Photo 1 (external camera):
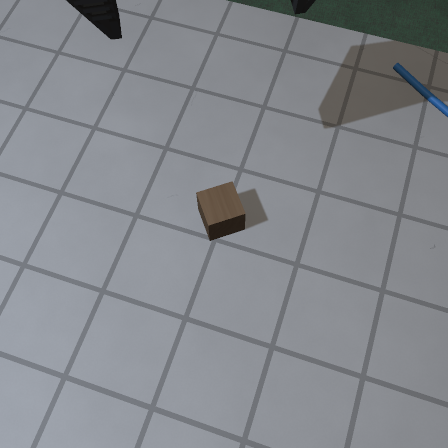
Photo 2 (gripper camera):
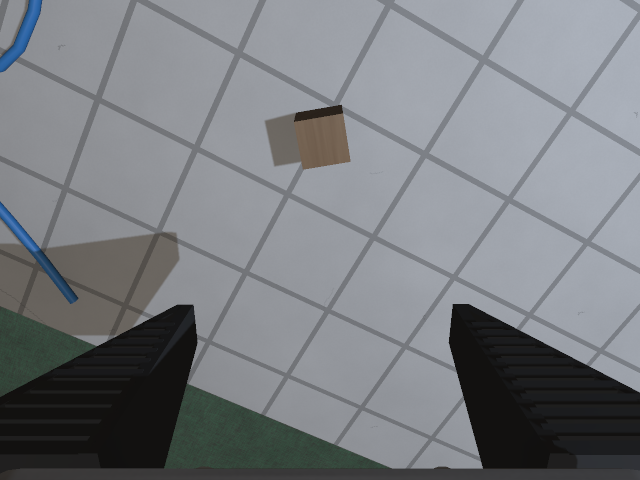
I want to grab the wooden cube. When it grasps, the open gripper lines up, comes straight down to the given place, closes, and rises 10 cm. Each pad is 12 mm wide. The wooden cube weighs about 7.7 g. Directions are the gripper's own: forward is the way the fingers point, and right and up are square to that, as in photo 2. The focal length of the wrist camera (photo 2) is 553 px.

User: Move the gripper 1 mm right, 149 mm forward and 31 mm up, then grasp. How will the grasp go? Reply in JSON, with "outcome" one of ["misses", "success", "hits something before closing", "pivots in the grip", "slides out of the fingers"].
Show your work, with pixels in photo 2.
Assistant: Open fingertips: [254, 108] and [393, 108]
Their height above the table: 5 mm
Way in: clear.
The fingers overlap it by 18 mm from their tips.
Width at the pads: 24 mm
Once gripped, the pads press on it head-on.
Weight: about 7.7 g
Center of mass: [322, 136], 11 mm horizontally from the middle of where it's gripped
The pads can hold that.
Answer: {"outcome": "success"}
